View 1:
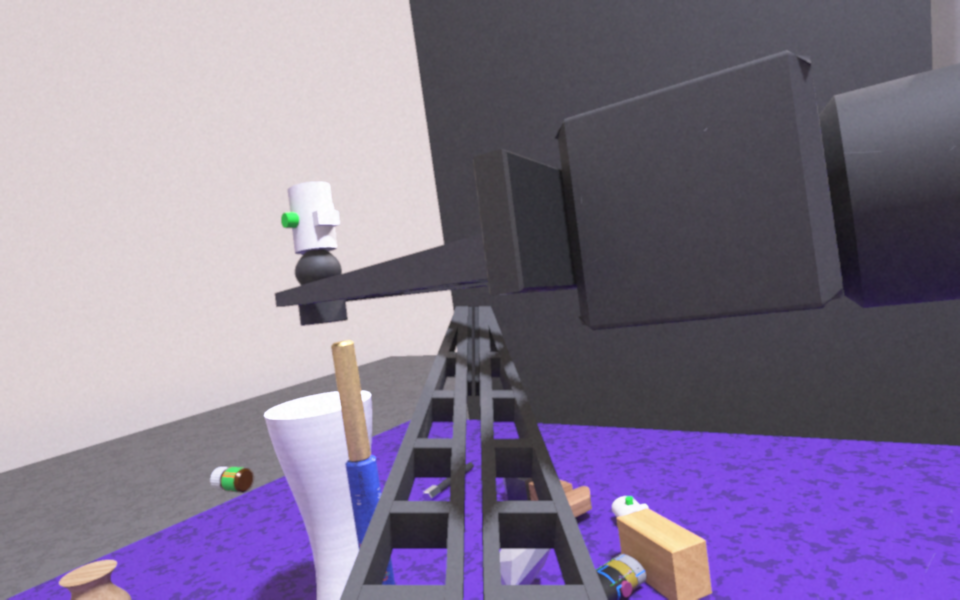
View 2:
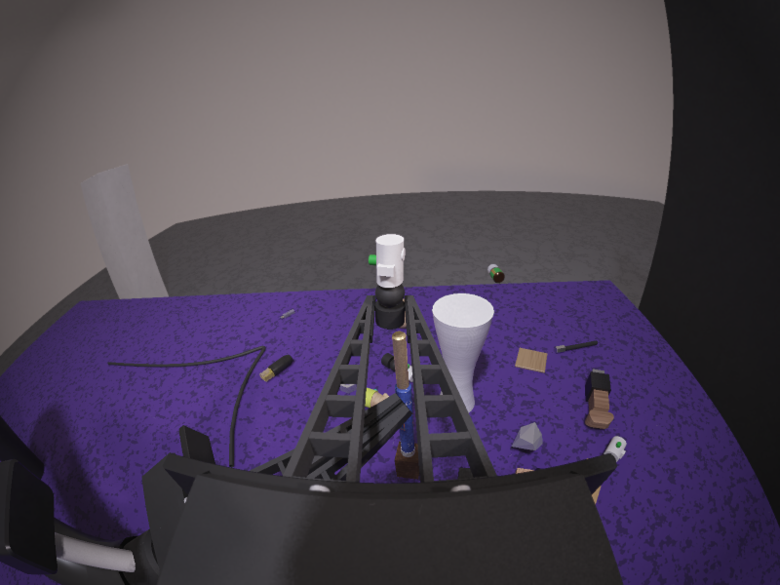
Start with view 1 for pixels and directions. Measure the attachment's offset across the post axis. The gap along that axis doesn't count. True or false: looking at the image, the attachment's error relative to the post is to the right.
False
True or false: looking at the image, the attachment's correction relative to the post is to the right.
True
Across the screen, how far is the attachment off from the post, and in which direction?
4.9 mm to the left
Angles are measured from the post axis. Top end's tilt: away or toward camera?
away
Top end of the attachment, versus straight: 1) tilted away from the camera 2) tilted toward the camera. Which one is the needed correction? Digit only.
2
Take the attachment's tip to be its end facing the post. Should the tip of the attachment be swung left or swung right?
It should be swung right.
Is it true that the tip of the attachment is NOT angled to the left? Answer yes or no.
no
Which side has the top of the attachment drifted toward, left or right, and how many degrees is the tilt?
Right, 2°
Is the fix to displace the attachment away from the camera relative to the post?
Yes
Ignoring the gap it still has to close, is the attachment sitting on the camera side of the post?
Yes
